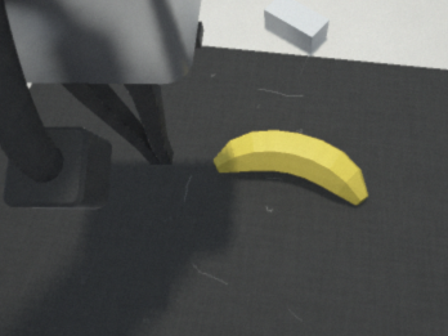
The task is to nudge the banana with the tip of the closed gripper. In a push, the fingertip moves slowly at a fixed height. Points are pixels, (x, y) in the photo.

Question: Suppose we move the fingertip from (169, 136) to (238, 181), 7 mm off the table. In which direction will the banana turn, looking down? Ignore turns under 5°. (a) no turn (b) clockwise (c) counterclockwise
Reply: c
